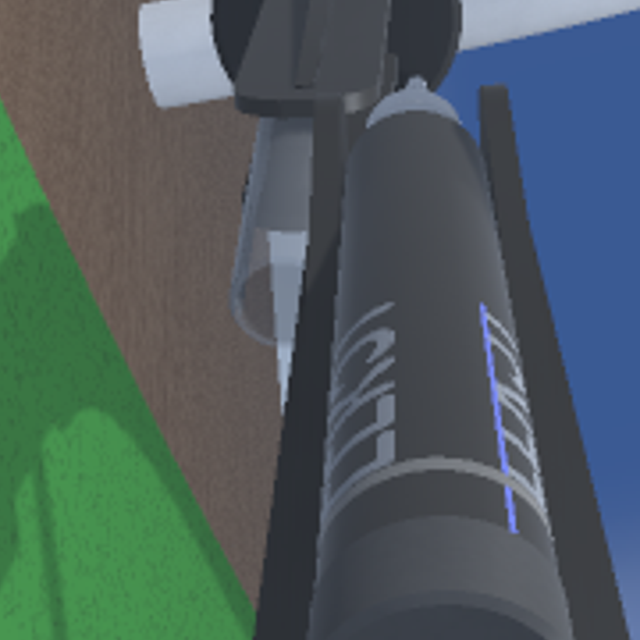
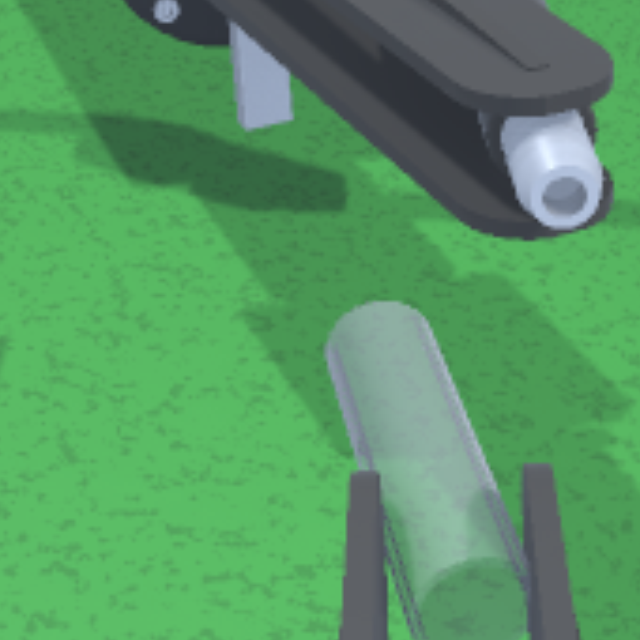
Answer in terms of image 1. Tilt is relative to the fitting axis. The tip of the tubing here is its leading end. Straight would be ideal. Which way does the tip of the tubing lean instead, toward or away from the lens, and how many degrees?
Away from the lens, 7°

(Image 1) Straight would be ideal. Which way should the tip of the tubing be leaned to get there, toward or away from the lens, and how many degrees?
Toward the lens, 7°

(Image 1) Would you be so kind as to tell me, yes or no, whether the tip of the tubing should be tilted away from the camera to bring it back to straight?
No

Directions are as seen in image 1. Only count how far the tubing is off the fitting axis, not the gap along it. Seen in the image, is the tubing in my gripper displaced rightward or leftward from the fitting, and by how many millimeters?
Leftward, 14.5 mm

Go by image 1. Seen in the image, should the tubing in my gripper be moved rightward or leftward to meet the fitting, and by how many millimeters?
Rightward, 14.5 mm

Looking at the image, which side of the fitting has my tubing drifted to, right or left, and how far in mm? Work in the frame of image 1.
Left, 14.5 mm

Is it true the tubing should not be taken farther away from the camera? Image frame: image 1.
Yes

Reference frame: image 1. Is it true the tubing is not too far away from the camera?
No
